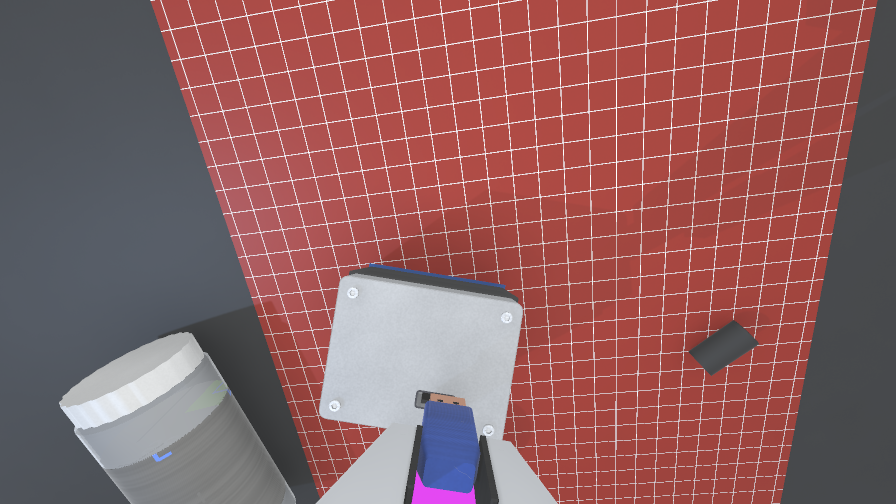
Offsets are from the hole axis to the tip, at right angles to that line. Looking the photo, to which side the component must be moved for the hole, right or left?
Left
